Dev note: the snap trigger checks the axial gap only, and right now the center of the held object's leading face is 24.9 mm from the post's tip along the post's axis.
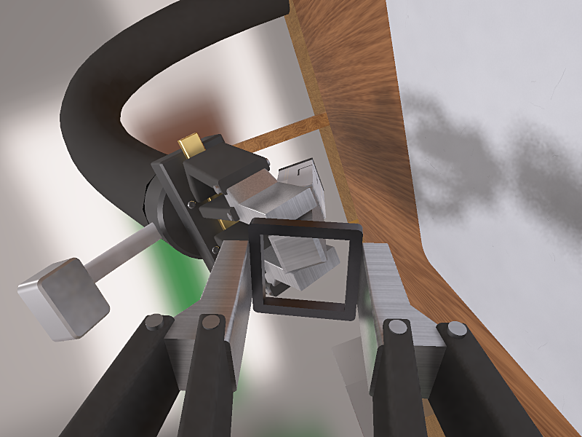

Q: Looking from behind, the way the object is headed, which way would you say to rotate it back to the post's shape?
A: Counterclockwise.
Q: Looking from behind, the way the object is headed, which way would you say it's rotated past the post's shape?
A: Clockwise.
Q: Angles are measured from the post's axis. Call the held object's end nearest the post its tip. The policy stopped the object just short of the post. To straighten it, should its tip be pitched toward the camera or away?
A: Its tip should be pitched away from the camera.
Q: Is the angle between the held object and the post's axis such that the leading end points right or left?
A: Right
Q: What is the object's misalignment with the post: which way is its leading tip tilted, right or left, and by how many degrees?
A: Right, 6 degrees
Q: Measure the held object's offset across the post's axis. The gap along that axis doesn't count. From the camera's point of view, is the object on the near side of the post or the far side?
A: The near side.
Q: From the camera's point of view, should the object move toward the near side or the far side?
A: Toward the far side.
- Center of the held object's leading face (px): (305, 266)
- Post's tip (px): (298, 251)
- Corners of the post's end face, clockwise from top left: (273, 241), (309, 230), (321, 261), (287, 271)
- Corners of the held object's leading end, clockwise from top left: (250, 216), (363, 223), (355, 312), (255, 304)
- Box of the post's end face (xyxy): [273, 230, 321, 271]
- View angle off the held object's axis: 35 degrees
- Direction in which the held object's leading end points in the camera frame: [0.14, -0.46, 0.88]
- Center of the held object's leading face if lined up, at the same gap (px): (296, 285)
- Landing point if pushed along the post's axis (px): (305, 234)
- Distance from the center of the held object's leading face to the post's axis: 8.7 mm
